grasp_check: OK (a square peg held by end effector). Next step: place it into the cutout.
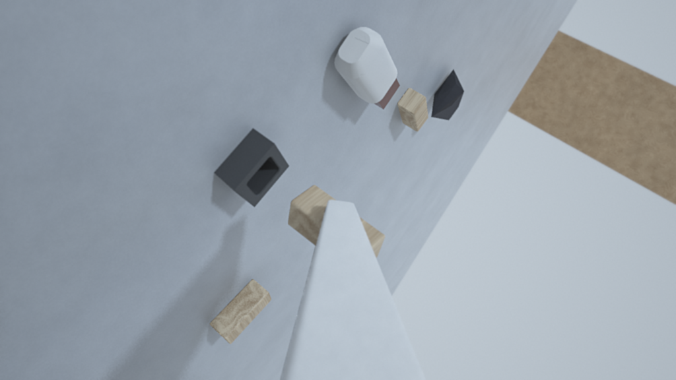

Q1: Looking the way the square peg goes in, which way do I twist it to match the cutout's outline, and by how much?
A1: Counterclockwise, 31°

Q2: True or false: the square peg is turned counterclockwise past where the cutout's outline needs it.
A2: False

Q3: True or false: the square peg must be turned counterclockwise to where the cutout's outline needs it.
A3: True
